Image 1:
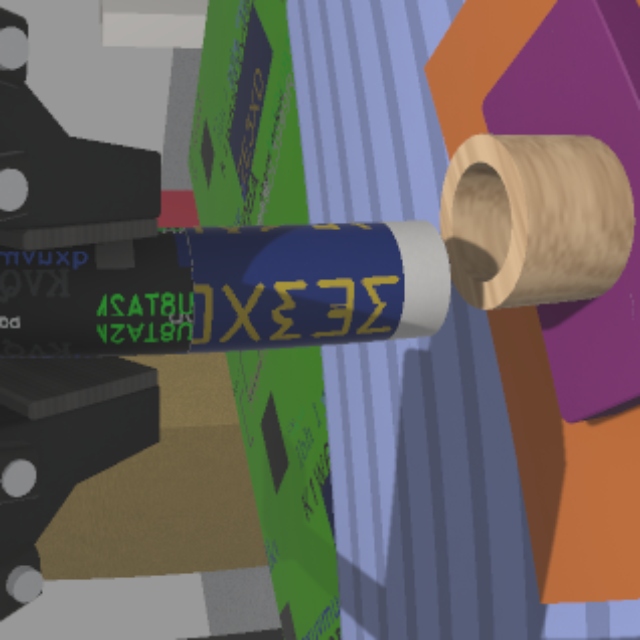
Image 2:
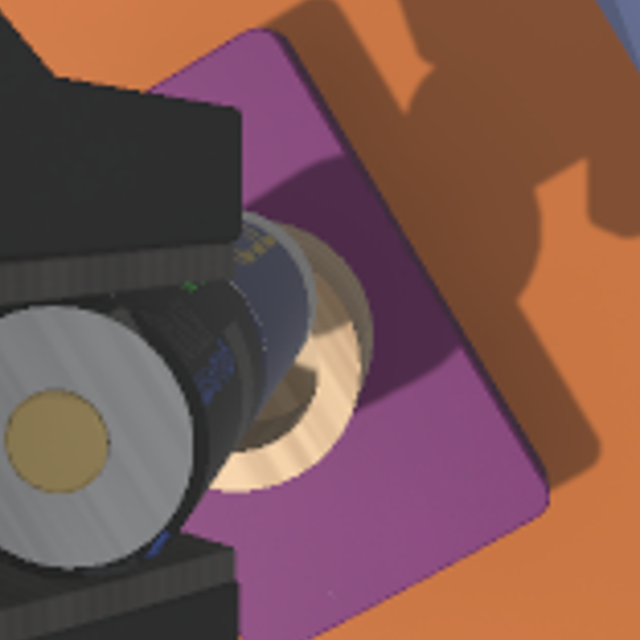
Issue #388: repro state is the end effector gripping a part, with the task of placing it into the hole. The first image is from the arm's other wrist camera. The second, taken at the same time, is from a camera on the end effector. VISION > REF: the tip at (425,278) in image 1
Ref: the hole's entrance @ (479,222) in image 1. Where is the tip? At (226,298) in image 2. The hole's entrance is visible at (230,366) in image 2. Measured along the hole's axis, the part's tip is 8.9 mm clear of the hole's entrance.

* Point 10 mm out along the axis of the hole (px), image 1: (424,224)
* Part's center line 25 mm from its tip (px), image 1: (272,287)
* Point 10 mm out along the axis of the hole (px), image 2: (214,384)
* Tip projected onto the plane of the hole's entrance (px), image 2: (239,286)
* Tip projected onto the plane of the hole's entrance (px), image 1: (474,275)
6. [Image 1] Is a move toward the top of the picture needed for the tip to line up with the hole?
Yes
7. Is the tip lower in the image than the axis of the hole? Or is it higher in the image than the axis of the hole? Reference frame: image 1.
Lower
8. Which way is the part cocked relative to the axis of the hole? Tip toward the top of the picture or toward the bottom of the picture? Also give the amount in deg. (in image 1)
0°
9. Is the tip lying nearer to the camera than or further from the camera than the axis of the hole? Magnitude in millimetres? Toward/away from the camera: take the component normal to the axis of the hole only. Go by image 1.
Further, 2.5 mm
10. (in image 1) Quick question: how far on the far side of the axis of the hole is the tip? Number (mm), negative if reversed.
2.5
